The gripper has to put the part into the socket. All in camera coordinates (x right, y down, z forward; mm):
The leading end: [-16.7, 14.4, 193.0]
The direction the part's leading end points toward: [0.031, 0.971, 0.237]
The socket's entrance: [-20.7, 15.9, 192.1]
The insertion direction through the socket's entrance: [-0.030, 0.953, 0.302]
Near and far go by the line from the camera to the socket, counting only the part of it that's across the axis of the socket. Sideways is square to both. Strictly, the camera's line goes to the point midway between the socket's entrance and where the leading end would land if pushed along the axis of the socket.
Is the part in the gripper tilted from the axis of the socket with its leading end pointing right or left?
right
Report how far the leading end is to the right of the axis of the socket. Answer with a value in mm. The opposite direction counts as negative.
4.0
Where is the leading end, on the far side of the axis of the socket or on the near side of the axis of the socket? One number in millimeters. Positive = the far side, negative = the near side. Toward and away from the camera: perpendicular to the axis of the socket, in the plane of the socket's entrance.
1.0
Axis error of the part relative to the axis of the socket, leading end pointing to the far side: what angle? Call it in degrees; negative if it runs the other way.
-4
